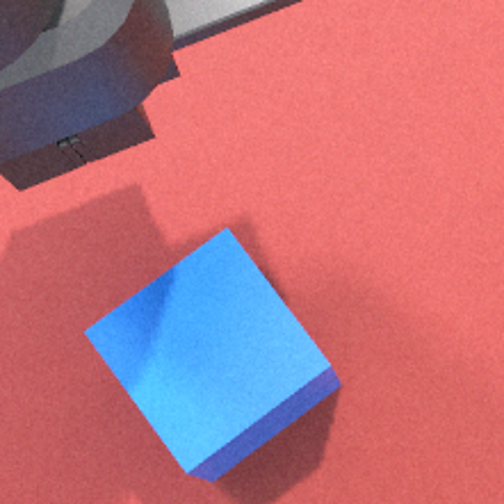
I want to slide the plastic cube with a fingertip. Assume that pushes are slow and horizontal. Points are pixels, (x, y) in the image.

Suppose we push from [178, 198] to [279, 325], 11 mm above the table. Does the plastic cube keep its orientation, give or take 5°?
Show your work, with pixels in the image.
In the image, it goes mostly down.
The center of mass is at [219, 359]. Projected to the push's height, it's at [224, 363].
The push's line passes right of the center of mass.
Pushing down, right of the center of mass, turns it clockwise.
Answer: No.
